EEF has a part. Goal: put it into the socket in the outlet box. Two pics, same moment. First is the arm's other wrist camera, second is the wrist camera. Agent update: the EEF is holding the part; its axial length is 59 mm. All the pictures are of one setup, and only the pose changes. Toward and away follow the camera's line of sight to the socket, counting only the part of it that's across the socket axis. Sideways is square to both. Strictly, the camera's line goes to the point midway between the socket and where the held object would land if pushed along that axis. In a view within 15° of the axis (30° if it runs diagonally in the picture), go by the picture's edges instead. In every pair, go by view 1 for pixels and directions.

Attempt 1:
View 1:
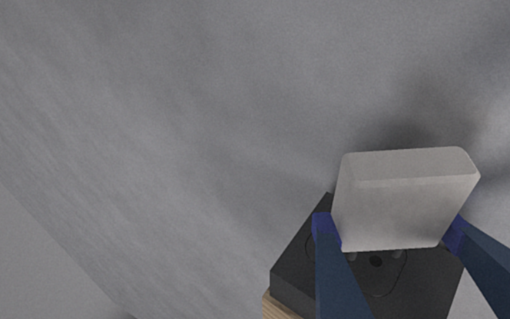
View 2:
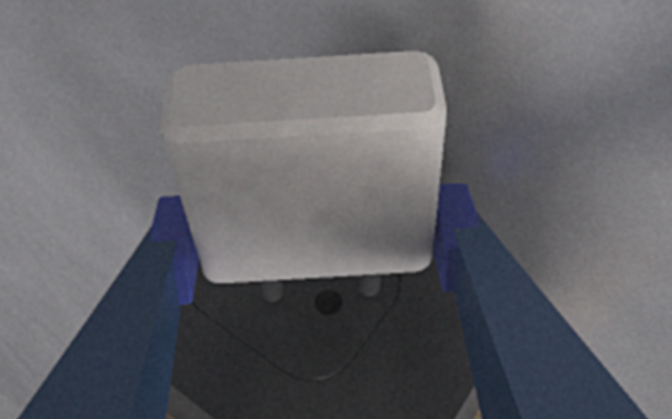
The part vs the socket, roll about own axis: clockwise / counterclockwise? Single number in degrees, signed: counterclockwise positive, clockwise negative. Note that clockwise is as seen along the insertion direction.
39
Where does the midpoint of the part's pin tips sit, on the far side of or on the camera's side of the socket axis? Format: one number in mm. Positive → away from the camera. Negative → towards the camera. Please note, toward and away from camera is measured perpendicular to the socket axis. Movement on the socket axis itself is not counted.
-0.6
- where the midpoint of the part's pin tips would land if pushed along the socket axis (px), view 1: (371, 257)

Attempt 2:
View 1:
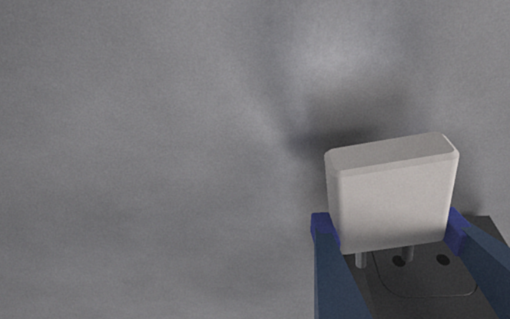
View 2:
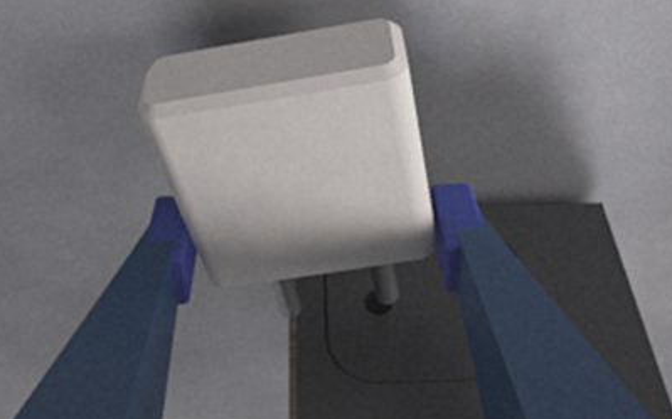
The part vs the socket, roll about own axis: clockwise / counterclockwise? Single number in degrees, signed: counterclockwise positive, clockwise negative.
1
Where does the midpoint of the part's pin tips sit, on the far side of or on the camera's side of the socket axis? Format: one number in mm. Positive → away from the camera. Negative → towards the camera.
-12.4
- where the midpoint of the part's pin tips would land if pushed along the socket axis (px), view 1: (382, 265)

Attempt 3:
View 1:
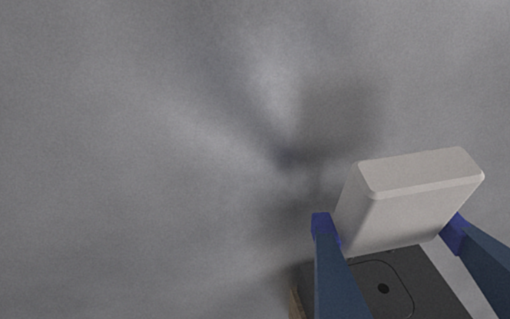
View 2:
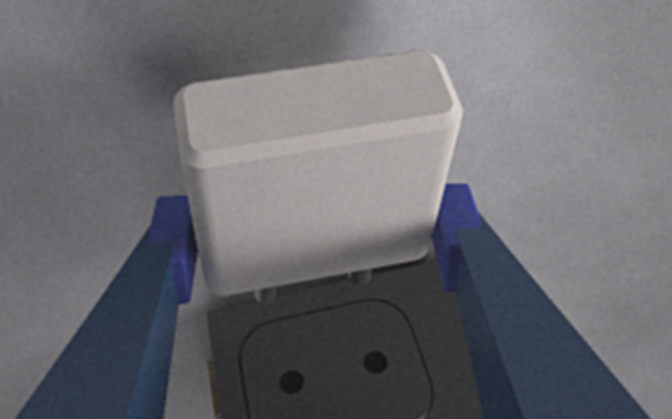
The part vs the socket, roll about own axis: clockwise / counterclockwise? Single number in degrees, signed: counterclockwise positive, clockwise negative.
-1
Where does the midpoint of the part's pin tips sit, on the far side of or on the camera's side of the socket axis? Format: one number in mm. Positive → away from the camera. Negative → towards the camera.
0.1
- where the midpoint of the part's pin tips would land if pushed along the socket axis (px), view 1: (357, 289)
